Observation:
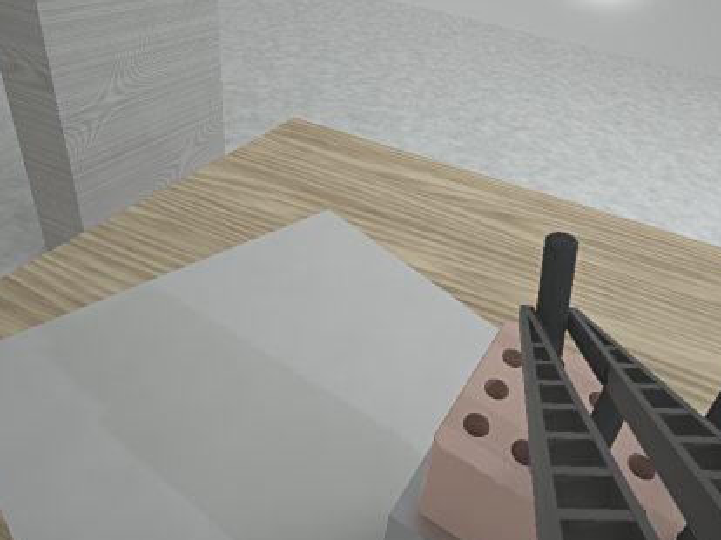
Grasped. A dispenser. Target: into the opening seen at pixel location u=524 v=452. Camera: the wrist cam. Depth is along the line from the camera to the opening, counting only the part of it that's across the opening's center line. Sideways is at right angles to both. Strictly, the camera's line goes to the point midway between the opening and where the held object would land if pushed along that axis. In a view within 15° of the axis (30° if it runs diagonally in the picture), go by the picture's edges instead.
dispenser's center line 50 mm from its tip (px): (546, 354)
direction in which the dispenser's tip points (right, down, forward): [-0.04, 0.94, 0.35]
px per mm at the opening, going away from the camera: 2.4
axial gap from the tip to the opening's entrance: 1.6 mm
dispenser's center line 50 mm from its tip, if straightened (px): (569, 372)
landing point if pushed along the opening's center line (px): (529, 474)
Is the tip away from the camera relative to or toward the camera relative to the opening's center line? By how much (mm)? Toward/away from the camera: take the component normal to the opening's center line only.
toward, 6.8 mm
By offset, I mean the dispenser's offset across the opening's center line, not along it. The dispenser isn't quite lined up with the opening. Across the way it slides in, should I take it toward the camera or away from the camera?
away
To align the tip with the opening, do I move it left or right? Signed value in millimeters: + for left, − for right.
4.0
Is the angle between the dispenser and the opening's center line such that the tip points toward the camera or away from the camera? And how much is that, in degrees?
toward, 4°
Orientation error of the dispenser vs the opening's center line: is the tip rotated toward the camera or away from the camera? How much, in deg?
toward, 4°
